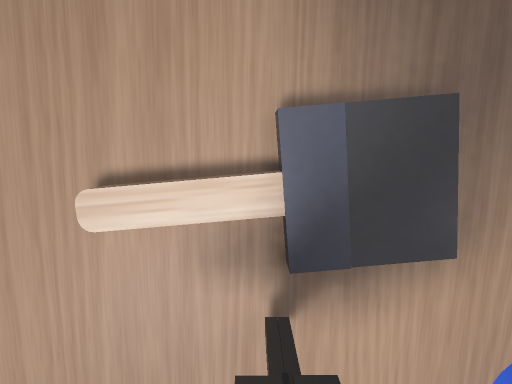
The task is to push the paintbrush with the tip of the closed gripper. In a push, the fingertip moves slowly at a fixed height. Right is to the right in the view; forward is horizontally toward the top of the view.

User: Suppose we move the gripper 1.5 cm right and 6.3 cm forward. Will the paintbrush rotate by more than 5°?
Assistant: No
